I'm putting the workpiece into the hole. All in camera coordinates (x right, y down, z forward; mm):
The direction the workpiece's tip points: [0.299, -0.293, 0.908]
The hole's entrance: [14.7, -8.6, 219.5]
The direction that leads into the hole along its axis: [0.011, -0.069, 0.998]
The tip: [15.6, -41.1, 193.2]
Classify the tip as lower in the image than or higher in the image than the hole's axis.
Higher
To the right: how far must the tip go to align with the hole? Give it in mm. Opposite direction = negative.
-1.2
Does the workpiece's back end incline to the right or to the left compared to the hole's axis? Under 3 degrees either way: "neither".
Left
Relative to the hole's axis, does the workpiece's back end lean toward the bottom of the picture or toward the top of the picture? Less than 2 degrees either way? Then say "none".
Down
